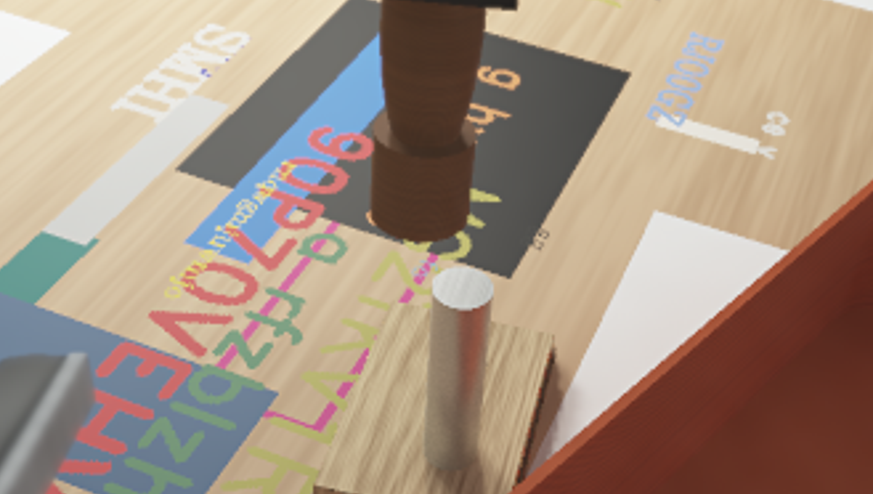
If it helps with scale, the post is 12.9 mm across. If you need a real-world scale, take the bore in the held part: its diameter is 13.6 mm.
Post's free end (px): (462, 287)
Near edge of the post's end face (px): (461, 309)
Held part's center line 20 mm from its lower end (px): (426, 117)
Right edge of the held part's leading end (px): (468, 218)
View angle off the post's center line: 47°
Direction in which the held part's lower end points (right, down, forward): [-0.11, 0.81, 0.57]
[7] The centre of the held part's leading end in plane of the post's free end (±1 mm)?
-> No
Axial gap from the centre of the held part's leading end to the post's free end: 35.5 mm
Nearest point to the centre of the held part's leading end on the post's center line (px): (473, 151)
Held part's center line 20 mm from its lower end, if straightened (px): (423, 123)
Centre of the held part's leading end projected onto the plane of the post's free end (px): (413, 353)
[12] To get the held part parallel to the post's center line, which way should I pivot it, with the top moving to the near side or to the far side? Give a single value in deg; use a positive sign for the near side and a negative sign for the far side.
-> 5
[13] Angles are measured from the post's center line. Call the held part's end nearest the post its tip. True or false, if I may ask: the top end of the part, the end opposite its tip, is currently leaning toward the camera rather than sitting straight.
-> False
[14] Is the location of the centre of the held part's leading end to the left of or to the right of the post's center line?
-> Left
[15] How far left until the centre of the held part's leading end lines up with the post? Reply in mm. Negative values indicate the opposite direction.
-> -9.2
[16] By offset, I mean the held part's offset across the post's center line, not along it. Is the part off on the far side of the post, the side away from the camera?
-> No
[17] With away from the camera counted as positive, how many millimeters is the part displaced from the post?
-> -19.6 mm
